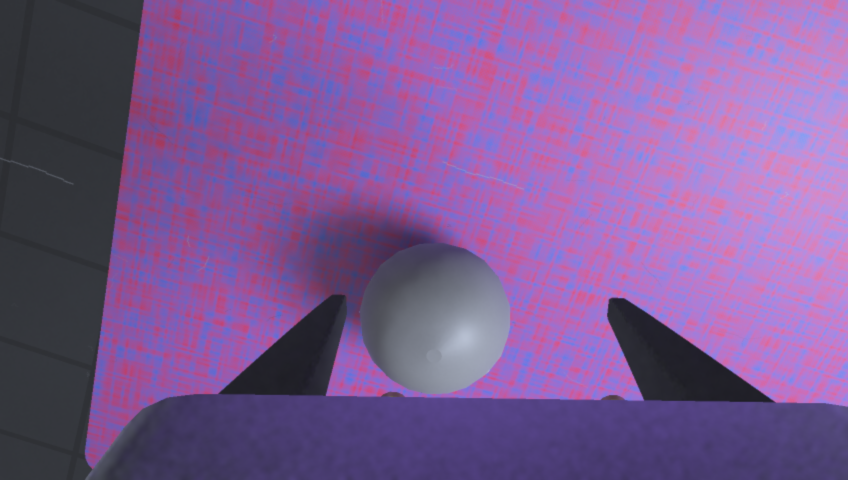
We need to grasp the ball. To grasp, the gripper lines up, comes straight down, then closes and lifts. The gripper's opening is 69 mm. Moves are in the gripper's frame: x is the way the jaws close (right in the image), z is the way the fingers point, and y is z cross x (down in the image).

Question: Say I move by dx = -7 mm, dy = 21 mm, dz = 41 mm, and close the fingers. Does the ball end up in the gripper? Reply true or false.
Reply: true
